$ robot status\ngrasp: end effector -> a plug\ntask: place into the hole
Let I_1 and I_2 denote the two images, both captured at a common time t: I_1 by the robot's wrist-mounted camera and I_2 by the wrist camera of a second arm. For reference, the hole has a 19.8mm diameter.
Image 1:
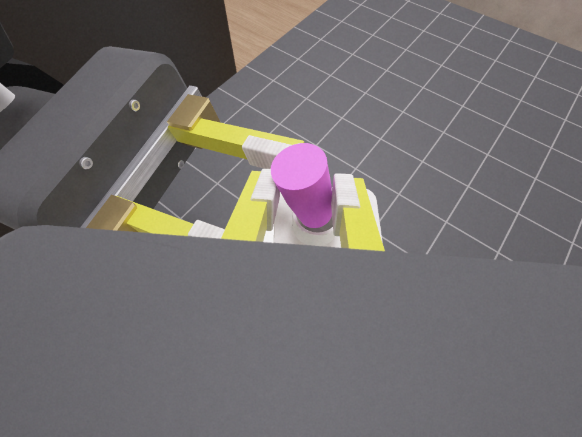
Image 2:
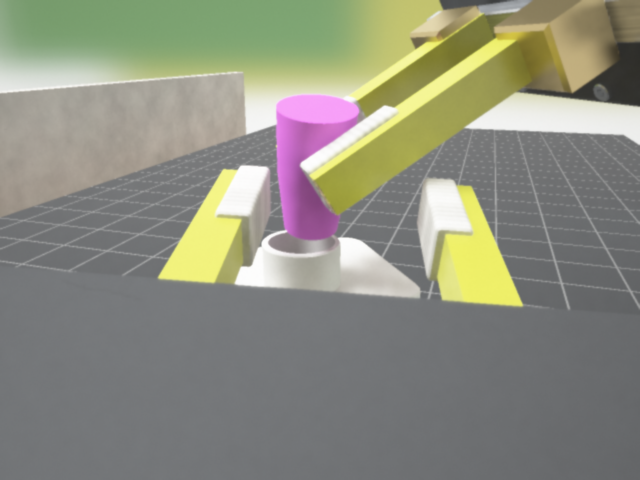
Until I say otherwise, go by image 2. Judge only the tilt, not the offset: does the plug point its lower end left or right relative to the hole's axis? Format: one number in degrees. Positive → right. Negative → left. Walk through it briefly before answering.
Lower end at (310, 225)
30 mm back along its center line: (316, 126)
If it were straight, that would be at (310, 119)
The difference has a component of 5.6 px right
At about 3.83 px/mm, that's 5.6 / 3.83 = 1.5 mm
Its rear end leans asin(1.5 / 30) = 3° that way, so its lower end points left
=> -3
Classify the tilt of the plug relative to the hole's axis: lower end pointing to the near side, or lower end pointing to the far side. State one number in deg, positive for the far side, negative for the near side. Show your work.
If it were straight, the plug would be seen about 72° from end-on
It's seen about 58° from end-on
Its rear end leans 72 - 58 = 14° to the near side, so its lower end points to the far side
=> 14
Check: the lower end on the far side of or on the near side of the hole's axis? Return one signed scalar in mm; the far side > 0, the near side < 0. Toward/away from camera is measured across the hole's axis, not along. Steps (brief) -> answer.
Image 2: lower end at (310, 225), hole at (301, 241)
Image 1: lower end at (315, 212), hole at (317, 213)
Let g be the gap along the axis, d the offset away from image 2's camera, and s the offset to the right in image 2
s ≈ 2.7 mm
In image 2 it looks 4.5 mm out along the axis: 0.94 g + 0.34 d = 4.5
In image 1 it looks -0.7 mm across the axis (right is positive): 0.99 d - 0.16 s = -0.7
Solving: g = 4.9 mm, d = -0.3 mm
=> -0.3
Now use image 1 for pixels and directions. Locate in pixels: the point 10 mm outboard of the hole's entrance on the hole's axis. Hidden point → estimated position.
(318, 202)
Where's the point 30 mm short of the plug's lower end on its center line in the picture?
(301, 173)
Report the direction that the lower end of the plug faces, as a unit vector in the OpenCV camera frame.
[0.24, 0.47, 0.85]
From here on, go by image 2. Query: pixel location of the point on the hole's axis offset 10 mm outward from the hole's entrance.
(301, 208)
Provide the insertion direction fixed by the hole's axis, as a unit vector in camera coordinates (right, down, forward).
[0.00, 0.93, 0.36]
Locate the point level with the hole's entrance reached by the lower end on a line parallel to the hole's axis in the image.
(310, 241)
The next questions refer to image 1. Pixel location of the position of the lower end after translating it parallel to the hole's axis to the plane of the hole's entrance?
(314, 217)
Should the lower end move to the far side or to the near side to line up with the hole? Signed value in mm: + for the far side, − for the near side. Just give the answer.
2.7
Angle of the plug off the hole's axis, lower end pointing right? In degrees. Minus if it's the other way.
14
